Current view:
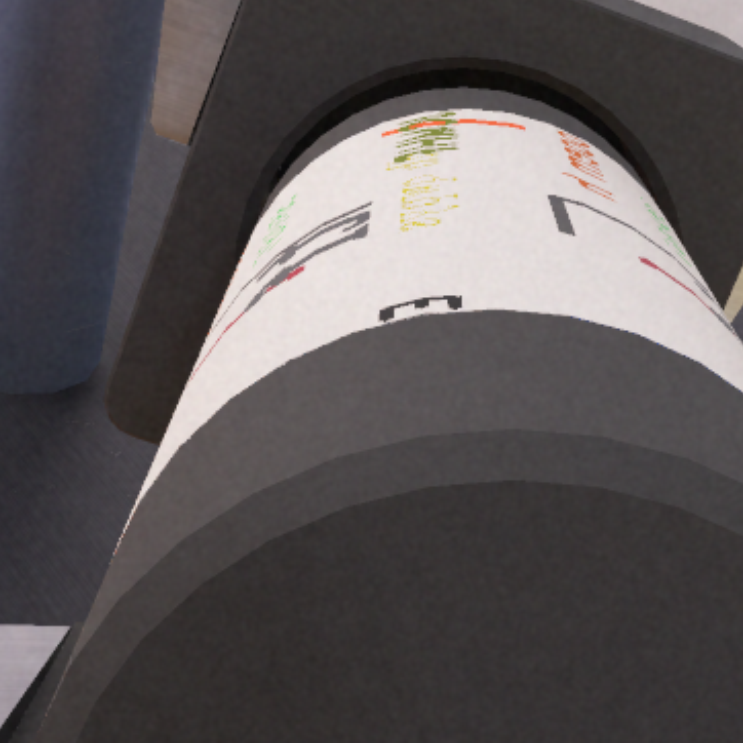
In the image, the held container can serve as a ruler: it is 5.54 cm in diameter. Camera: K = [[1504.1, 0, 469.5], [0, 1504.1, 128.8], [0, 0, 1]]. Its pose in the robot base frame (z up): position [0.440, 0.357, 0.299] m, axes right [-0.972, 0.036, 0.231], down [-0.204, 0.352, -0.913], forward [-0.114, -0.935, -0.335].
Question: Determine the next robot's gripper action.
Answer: It's lined up and straight, so guide it straight in.

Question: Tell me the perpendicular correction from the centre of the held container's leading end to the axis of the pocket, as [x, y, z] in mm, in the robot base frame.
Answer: [-0.2, 0.0, 0.0]

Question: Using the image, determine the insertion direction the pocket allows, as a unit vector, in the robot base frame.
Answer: [-0.04, -0.99, -0.16]

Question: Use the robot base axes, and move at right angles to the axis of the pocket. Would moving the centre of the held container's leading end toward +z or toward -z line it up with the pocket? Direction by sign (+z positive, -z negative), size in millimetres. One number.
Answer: 0

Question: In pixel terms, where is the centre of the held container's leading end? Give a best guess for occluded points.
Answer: x=460, y=297

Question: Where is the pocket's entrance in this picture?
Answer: x=460, y=280

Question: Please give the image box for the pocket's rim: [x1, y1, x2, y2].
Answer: [247, 70, 672, 479]

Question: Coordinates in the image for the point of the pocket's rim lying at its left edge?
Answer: x=248, y=297

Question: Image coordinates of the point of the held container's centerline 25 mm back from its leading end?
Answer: x=465, y=365

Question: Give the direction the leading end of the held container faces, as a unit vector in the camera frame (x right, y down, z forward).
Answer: [-0.03, -0.20, 0.98]

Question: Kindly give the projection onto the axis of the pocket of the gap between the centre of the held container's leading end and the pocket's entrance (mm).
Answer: 7

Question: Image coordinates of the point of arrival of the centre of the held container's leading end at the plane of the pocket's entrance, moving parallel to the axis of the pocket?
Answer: x=459, y=280

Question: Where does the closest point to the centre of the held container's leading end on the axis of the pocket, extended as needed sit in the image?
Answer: x=462, y=297
